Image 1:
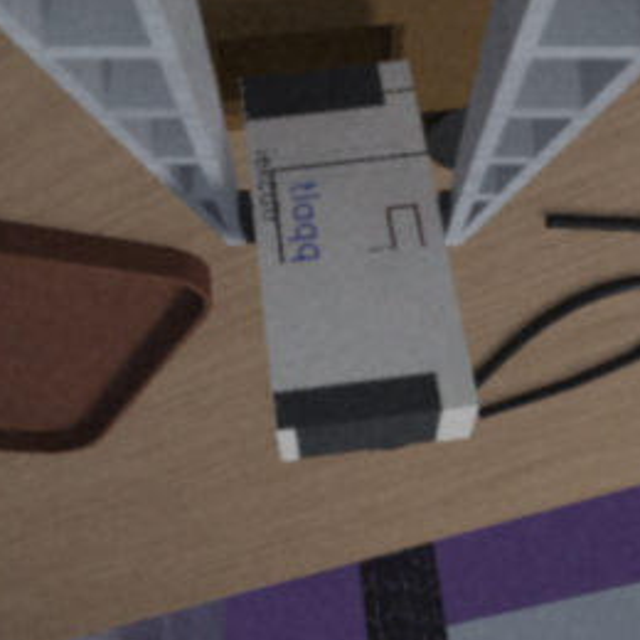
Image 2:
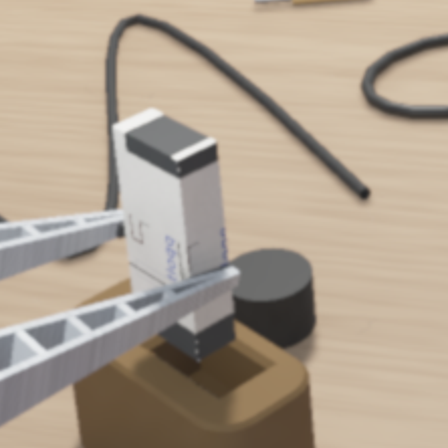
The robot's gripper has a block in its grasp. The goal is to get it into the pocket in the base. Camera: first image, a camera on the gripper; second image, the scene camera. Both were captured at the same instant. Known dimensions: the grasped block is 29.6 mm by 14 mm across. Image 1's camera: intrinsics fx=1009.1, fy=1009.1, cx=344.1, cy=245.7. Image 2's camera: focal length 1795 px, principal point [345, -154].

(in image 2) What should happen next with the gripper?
Move the block 5.5 mm right. Then slide it straight in.
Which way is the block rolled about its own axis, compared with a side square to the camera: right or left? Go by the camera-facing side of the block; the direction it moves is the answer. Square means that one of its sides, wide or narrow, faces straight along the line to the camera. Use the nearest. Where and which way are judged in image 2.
Right
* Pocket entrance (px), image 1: [304, 71]
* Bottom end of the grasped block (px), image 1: [325, 93]
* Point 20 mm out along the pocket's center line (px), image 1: [315, 158]
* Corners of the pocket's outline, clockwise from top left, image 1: [210, 48], [393, 30], [390, 93], [221, 110]
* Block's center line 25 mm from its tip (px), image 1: [343, 210]
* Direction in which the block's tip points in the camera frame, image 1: [-0.13, -0.86, 0.49]
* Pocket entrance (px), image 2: [207, 354]
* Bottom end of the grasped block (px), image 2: [185, 330]
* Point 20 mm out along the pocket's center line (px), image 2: [201, 296]
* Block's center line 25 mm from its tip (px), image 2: [177, 256]
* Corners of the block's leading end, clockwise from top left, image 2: [135, 321], [173, 300], [236, 339], [198, 361]
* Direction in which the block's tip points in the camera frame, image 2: [0.06, 0.94, 0.33]
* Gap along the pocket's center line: 9.4 mm
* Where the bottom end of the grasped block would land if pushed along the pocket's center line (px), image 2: [188, 357]
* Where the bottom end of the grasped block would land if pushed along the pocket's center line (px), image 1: [320, 54]
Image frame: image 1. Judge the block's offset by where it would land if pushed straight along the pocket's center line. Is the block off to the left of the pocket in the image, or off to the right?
It's off to the right.
